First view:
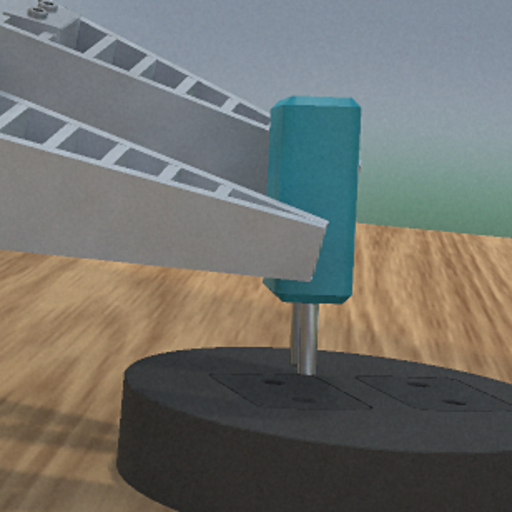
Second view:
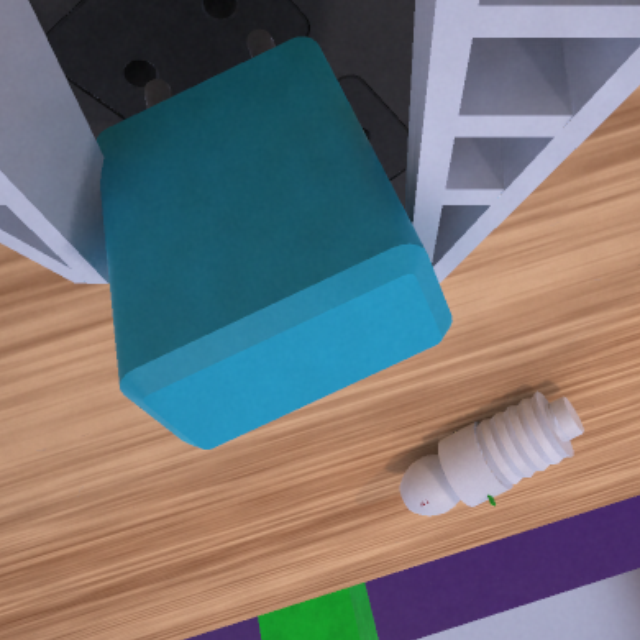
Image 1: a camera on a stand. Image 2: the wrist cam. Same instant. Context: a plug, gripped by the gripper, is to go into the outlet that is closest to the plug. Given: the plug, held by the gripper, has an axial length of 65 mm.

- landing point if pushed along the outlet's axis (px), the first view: (300, 389)
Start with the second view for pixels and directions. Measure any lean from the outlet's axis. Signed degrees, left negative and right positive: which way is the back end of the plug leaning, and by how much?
+3°
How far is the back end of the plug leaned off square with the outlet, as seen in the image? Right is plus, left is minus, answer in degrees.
3°
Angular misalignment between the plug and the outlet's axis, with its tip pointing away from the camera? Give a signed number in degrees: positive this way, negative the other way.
4
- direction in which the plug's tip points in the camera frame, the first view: [-0.03, 0.99, 0.11]
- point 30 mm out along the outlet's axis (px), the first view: (301, 268)
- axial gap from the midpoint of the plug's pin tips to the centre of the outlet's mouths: 4.7 mm
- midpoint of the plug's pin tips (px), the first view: (302, 370)
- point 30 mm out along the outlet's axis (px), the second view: (198, 157)
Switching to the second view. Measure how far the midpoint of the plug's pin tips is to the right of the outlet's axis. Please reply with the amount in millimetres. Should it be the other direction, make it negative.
3.9
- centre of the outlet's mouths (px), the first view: (288, 390)
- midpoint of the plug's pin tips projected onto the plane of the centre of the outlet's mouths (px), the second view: (204, 49)
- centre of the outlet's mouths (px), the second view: (179, 40)
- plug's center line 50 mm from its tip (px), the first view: (311, 164)
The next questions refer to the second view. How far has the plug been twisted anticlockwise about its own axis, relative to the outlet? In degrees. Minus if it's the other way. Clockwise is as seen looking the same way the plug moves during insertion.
-17
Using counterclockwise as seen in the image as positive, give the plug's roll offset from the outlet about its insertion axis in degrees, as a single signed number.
-17
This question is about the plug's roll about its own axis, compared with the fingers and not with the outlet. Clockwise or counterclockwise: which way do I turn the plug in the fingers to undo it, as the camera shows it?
clockwise
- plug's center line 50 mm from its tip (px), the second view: (271, 270)
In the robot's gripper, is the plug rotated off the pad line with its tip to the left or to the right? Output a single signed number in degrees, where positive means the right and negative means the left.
-18
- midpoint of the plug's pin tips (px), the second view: (207, 64)
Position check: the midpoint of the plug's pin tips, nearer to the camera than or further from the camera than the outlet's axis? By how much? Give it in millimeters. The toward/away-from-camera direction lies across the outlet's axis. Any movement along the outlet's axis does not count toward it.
further, 2.0 mm
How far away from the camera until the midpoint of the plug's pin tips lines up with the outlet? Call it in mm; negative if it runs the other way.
-2.0
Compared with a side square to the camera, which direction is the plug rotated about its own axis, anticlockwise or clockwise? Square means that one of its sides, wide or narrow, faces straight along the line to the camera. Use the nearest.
anticlockwise
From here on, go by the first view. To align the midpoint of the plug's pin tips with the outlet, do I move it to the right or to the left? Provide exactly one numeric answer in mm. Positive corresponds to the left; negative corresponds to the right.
2.8
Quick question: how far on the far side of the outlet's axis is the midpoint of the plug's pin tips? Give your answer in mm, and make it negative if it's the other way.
3.4
